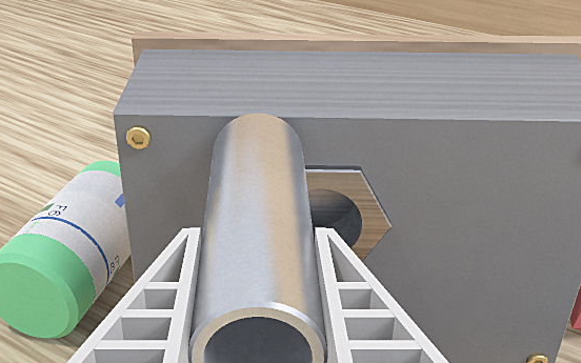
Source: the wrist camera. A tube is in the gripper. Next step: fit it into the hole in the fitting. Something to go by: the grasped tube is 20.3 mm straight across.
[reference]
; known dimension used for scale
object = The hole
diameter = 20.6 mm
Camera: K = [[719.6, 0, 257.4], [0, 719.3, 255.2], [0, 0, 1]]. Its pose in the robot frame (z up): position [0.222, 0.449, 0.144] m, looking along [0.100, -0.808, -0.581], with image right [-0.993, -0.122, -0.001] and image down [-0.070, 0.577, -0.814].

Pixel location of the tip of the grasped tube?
(257, 155)
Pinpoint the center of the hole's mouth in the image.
(319, 225)
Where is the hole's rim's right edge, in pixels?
(362, 226)
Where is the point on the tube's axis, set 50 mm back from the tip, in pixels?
(257, 283)
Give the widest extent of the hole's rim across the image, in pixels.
86 px
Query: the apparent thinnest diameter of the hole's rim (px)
71 px
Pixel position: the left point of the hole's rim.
(276, 225)
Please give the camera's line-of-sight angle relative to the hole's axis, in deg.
33 deg
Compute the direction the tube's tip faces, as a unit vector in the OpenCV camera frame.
[0.00, -0.54, 0.84]
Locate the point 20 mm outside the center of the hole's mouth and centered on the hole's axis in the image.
(322, 276)
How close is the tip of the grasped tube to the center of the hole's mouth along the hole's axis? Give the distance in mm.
0.8 mm
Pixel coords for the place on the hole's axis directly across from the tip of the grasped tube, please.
(319, 227)
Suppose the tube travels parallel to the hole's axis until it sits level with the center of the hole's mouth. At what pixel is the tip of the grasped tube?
(257, 154)
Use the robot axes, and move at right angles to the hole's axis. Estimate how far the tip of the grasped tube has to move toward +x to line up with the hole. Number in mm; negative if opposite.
-14.7
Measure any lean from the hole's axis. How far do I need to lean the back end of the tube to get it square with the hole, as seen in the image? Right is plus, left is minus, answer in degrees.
-2°
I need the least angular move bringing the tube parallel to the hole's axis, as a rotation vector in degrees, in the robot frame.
[-3, 0, -2]
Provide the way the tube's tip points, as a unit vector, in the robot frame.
[0.12, -0.99, -0.05]
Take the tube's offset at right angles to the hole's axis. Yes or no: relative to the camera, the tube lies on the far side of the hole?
No
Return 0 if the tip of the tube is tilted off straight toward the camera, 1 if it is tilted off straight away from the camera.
1
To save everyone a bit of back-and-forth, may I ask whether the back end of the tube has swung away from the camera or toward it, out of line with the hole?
Toward
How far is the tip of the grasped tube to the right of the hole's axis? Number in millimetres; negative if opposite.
-14.3
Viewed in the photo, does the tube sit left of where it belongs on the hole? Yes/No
Yes
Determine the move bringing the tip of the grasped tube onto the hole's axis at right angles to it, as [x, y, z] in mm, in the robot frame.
[-14.7, -1.2, -19.0]
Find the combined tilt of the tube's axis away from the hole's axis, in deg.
4 deg
